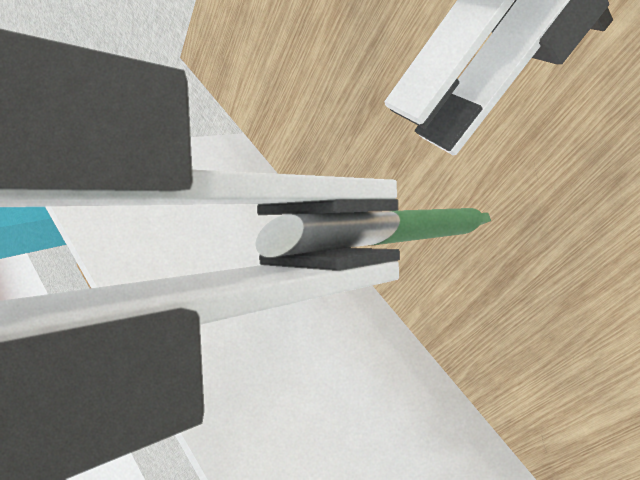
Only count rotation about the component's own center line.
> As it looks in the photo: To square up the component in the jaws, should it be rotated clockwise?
yes
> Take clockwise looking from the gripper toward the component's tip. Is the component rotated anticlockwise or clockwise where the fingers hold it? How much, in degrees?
anticlockwise, 20°
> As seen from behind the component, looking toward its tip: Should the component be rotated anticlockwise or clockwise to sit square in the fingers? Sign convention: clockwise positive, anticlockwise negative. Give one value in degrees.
20
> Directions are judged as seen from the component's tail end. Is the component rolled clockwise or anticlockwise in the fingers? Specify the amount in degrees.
anticlockwise, 20°
